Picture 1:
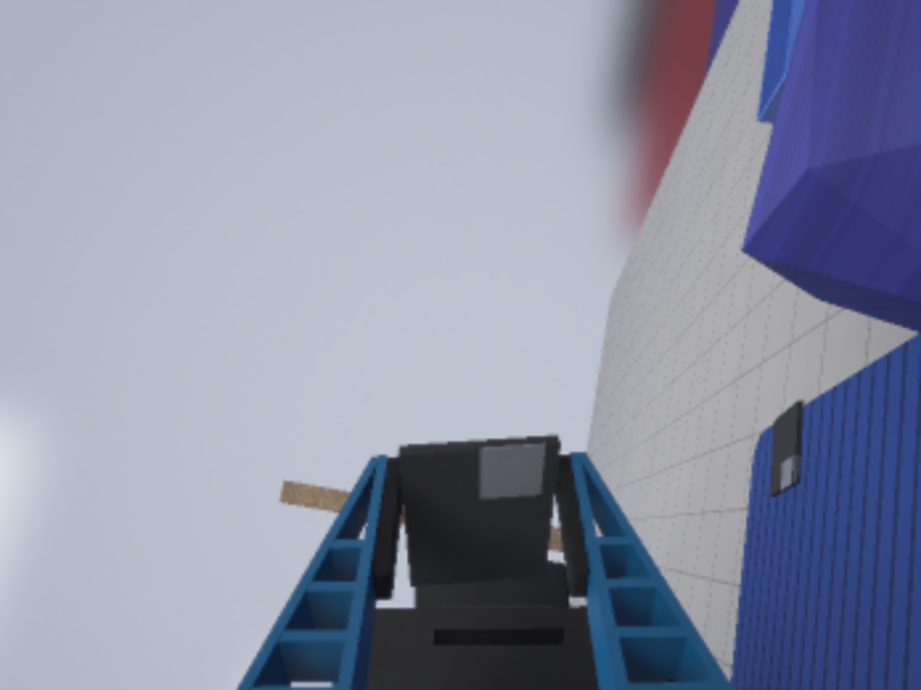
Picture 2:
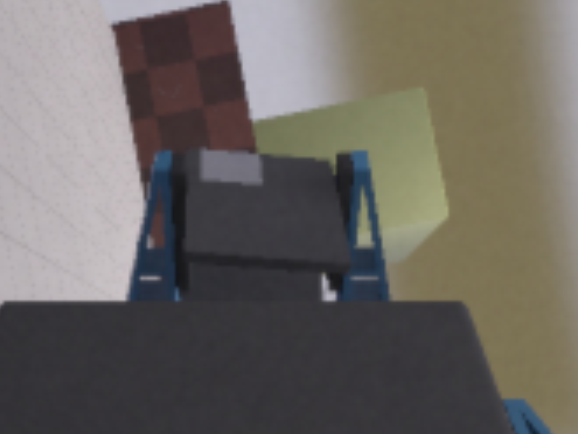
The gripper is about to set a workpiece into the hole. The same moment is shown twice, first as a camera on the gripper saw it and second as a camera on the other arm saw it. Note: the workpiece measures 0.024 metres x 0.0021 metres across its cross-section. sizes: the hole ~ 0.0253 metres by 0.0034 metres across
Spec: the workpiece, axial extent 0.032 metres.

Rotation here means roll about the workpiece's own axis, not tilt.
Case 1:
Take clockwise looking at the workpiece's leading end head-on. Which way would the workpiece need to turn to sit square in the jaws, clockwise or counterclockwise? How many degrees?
counterclockwise, 5.7°
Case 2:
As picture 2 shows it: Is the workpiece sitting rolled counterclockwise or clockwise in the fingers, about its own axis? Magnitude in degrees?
clockwise, 5.7°
